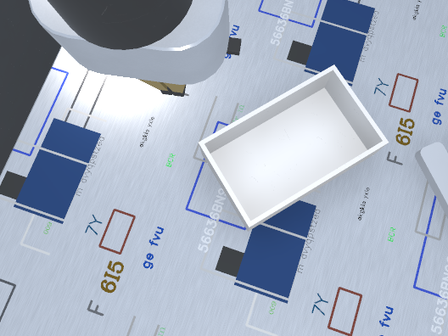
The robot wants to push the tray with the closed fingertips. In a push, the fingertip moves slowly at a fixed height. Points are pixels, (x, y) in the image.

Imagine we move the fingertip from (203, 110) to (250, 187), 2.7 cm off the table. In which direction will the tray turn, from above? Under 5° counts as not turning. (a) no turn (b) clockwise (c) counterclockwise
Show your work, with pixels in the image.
In the image, it goes mostly down.
The center of mass is at (289, 150).
The push's line passes left of the center of mass.
Pushing down, left of the center of mass, turns it counterclockwise.
Answer: c
